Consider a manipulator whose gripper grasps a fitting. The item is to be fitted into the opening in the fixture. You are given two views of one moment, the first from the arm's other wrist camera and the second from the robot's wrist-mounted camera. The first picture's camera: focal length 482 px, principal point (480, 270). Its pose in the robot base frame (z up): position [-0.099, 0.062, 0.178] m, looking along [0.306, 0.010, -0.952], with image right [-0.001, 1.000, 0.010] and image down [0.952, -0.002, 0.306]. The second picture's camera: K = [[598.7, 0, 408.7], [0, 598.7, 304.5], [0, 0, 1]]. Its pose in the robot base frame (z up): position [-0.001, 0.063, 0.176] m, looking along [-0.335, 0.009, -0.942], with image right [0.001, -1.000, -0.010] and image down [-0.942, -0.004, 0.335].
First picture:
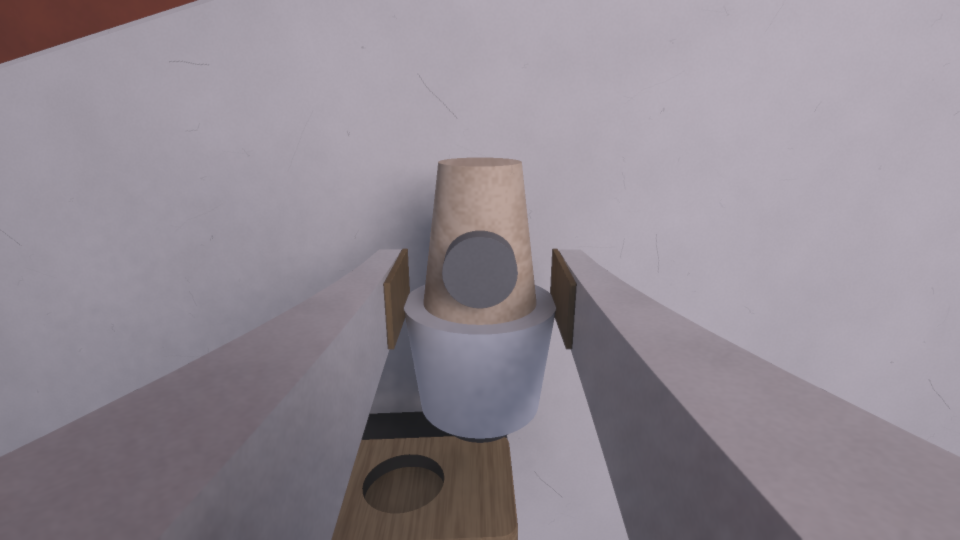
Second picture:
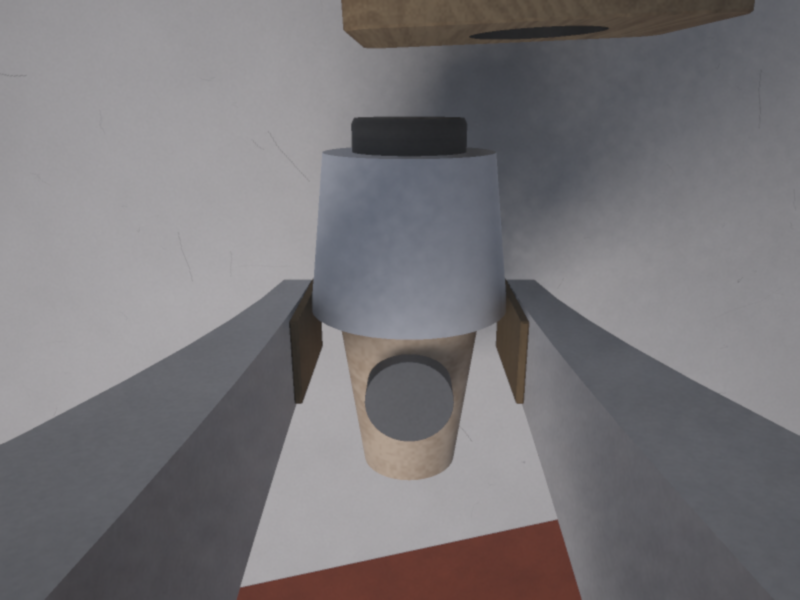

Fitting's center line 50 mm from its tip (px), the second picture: (409, 339)
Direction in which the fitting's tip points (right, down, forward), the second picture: [0.00, -0.95, -0.32]

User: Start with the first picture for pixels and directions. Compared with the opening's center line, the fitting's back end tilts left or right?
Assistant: Right
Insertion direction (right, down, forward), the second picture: [-0.04, -0.94, -0.33]
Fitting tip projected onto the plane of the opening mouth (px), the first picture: (481, 456)
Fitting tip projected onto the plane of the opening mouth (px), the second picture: (406, 43)
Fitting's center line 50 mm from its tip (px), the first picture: (480, 272)
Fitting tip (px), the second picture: (409, 117)

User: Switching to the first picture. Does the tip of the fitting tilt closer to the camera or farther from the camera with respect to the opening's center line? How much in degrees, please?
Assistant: Farther, 1°
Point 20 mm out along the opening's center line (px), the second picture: (534, 145)
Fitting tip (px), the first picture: (480, 419)
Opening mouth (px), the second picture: (537, 33)

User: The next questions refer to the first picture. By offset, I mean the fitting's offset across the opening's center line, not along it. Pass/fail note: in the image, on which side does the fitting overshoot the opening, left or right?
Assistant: Right

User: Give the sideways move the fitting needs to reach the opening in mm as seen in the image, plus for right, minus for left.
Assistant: -25.4 mm
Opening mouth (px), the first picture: (403, 481)

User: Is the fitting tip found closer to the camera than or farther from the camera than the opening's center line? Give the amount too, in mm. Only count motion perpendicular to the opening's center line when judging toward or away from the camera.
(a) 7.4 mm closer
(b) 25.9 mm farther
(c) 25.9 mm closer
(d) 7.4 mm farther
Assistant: d
